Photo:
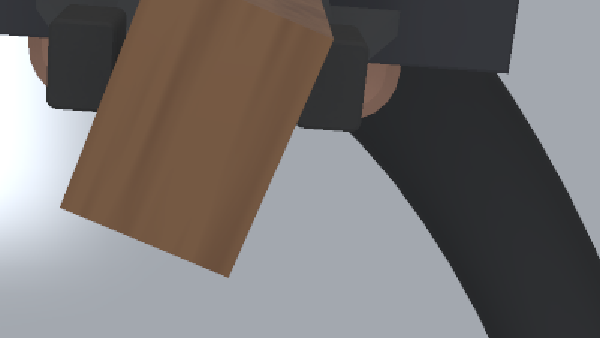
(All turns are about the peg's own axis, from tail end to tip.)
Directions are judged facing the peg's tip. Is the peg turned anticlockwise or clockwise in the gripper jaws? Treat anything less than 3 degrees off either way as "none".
Clockwise
